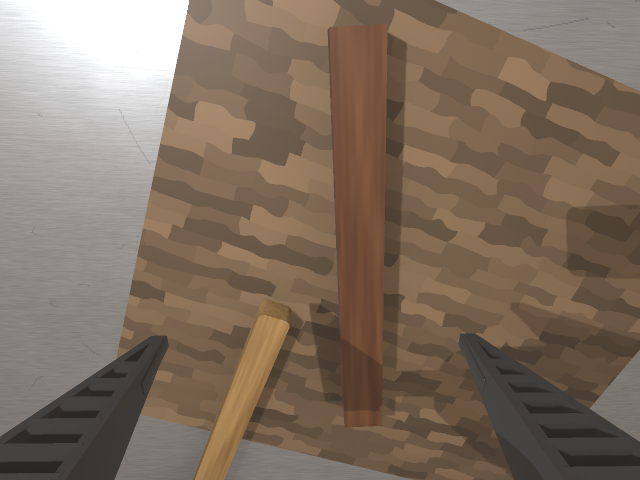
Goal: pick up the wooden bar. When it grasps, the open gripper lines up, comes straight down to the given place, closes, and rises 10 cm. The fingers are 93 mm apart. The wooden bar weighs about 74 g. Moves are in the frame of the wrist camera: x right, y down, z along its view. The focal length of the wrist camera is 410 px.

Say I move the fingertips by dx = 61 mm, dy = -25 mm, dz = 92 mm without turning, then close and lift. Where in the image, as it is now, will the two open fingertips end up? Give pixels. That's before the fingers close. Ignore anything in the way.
(343, 252) and (513, 251)

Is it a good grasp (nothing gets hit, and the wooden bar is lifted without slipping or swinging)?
No.

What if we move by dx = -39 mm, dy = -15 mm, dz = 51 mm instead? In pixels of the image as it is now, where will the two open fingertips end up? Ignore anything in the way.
(121, 278) and (332, 277)

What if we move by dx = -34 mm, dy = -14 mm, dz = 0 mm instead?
(60, 297) and (352, 296)

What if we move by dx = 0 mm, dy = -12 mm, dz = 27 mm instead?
(193, 293) and (435, 291)

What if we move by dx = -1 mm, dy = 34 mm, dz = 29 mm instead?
(193, 410) and (432, 408)
